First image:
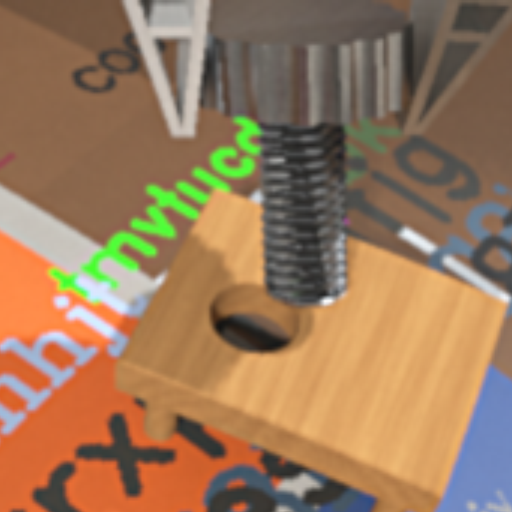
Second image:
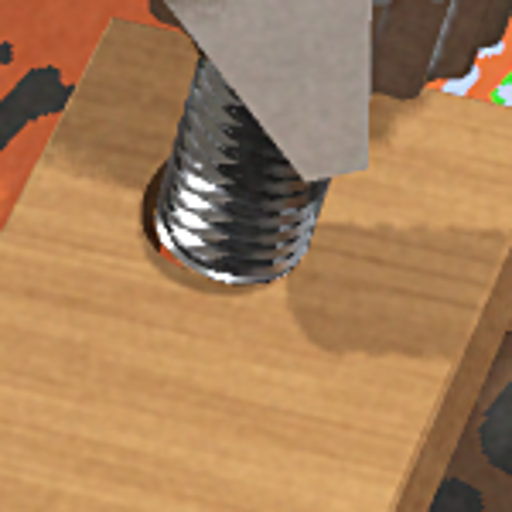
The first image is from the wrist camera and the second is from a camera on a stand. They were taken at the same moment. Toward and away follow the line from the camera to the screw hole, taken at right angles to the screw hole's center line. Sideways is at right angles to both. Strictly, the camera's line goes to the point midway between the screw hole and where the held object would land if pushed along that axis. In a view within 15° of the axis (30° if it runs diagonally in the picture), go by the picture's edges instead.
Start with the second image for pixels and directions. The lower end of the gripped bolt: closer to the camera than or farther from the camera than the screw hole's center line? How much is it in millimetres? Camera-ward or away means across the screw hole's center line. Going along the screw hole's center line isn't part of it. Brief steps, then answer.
The second image: leading end at x=230, y=230, screw hole at x=226, y=203
The first image: leading end at x=305, y=289, screw hole at x=254, y=317
Let g be the gap along the axis, d the offset away from the second image's camera, and s the offset to the right in the second image
s ≈ -0.3 mm
In the second image it looks -2.1 mm out along the axis: 0.6 g + 0.8 d = -2.1
In the first image it looks 5.4 mm out along the axis: 0.64 g - 0.32 d + 0.7 s = 5.4
Solving: g = 5.4 mm, d = -6.7 mm
So: Closer, 6.7 mm
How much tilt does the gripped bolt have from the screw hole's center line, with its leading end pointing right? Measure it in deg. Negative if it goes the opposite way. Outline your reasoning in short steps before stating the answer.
Leading end at x=230, y=230
10 mm back along its center line: x=258, y=141
If it were straight, that would be at x=205, y=153
The difference has a component of 53.9 px right
At about 13.75 px/mm, that's 53.9 / 13.75 = 3.9 mm
Its back end leans asin(3.9 / 10) = 23° that way, so its leading end points left
So: -23
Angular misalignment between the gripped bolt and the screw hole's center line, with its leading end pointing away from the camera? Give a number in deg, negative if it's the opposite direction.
-1
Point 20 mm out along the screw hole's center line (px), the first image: x=271, y=222
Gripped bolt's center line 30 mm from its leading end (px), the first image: x=300, y=87
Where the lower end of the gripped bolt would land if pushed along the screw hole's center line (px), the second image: x=243, y=271
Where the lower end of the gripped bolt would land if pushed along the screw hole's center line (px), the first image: x=299, y=313
